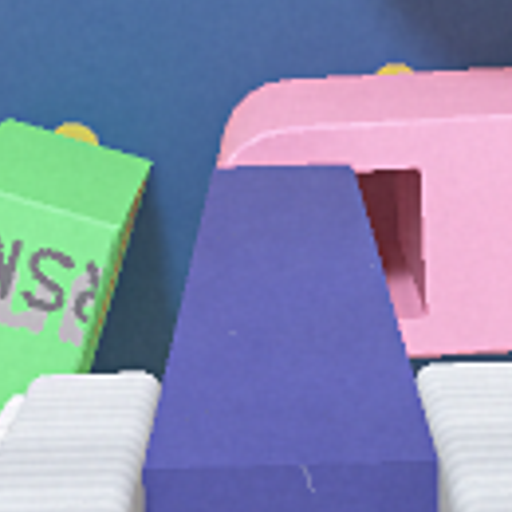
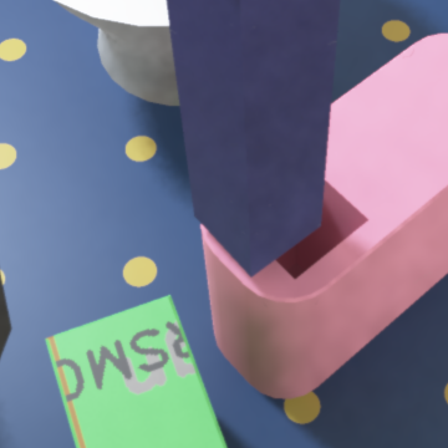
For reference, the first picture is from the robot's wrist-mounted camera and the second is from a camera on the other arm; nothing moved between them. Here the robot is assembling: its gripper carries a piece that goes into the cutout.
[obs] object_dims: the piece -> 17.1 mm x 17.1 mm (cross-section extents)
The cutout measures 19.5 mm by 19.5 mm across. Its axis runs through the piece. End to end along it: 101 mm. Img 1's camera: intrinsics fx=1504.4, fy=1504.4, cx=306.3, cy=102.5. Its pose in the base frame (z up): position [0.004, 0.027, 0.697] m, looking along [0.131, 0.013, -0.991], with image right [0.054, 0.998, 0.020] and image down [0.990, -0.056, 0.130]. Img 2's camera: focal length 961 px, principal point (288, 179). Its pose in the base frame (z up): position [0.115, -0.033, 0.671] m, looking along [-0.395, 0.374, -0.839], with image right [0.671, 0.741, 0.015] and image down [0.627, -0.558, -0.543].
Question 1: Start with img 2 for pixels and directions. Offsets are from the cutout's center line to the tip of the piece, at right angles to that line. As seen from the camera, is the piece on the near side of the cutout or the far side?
near
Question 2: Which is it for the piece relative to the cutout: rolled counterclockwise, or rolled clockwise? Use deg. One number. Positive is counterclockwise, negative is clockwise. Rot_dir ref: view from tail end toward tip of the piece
-2
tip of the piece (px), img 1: (284, 232)
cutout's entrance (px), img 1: (347, 247)
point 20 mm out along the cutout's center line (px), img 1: (355, 287)
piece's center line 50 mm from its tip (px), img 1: (287, 350)
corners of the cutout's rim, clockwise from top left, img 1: (266, 176), (420, 167), (426, 317), (274, 326)
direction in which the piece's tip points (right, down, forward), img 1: [-0.02, -0.13, 0.99]
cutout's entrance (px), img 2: (298, 216)
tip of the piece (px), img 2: (257, 221)
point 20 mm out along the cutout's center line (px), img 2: (300, 158)
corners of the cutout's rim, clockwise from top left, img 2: (227, 212), (301, 157), (369, 219), (295, 279)
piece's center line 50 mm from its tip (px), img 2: (253, 48)
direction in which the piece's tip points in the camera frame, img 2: [-0.01, 0.54, 0.84]
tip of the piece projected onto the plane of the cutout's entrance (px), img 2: (257, 229)
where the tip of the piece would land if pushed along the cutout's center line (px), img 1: (284, 227)
